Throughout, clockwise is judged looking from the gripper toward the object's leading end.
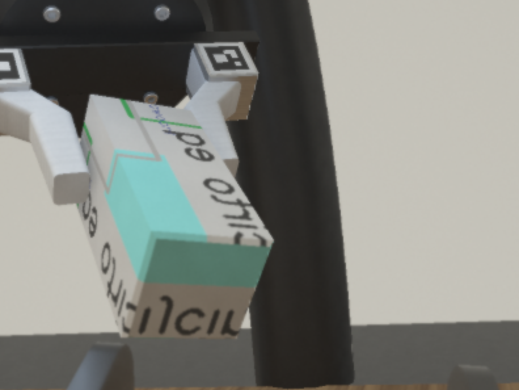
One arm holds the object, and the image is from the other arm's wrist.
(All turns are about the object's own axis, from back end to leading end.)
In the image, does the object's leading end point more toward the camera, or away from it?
toward

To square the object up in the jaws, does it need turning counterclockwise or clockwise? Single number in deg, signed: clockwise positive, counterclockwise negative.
12.1
